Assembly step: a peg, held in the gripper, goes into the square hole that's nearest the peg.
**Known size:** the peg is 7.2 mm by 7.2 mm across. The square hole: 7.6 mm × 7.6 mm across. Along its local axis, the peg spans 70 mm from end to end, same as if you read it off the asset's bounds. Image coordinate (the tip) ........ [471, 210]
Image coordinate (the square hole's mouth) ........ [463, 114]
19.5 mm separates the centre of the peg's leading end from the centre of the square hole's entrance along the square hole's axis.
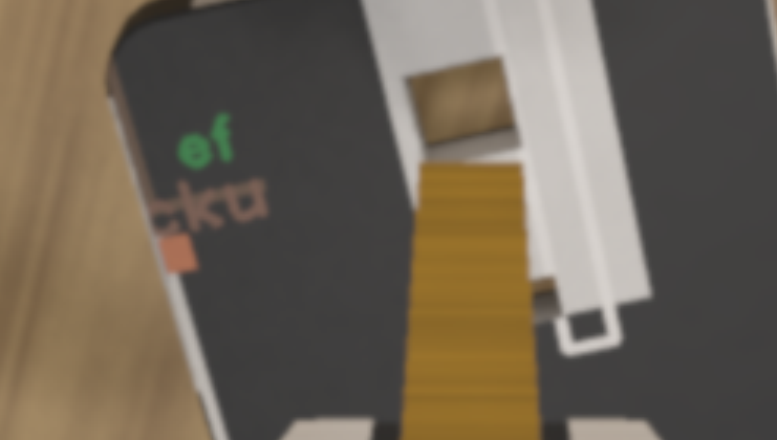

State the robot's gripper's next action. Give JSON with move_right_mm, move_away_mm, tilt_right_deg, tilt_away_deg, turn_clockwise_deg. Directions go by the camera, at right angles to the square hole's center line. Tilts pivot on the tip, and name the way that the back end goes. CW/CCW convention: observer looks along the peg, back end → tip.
{"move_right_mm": -0.1, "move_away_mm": -0.6, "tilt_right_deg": 1, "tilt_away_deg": 0, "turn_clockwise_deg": -13}
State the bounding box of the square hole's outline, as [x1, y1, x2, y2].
[404, 56, 522, 170]
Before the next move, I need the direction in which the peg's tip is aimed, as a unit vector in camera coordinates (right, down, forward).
[0.00, -0.44, 0.90]
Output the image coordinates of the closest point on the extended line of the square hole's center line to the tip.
[469, 201]
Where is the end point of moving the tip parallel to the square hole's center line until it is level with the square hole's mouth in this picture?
[465, 121]
